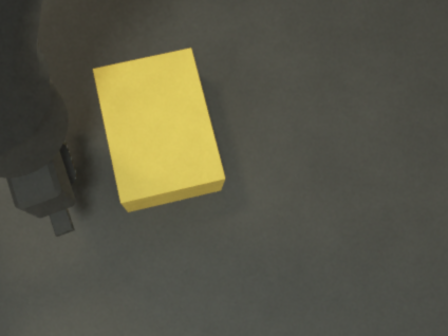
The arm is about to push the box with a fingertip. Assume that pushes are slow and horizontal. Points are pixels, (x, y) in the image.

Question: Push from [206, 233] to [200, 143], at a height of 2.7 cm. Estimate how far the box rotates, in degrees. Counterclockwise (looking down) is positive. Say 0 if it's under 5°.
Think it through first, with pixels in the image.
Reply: In the image, it goes mostly up.
The center of mass is at [159, 131].
The push's line passes right of the center of mass.
Pushing up, right of the center of mass, turns it counterclockwise.
Answer: 24
